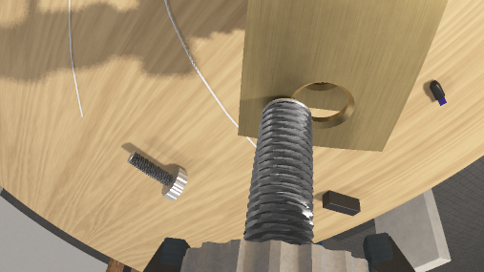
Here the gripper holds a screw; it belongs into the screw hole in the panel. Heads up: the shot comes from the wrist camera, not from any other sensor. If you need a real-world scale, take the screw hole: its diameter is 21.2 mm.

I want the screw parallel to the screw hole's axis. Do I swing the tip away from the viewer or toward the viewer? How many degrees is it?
Toward, 1°
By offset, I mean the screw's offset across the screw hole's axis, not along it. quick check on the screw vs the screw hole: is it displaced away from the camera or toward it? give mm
away from the camera, 3.8 mm
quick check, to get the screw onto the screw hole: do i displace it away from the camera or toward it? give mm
toward the camera, 3.8 mm
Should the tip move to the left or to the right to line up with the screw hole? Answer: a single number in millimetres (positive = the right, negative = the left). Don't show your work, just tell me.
13.4
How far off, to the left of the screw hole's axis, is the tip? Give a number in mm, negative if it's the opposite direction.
13.4
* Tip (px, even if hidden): (286, 115)
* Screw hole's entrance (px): (321, 106)
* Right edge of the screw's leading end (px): (310, 116)
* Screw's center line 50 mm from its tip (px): (279, 233)
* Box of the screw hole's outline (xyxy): [294, 85, 349, 125]
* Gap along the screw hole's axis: 1.7 mm
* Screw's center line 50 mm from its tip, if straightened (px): (277, 234)
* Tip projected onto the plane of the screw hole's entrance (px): (287, 112)
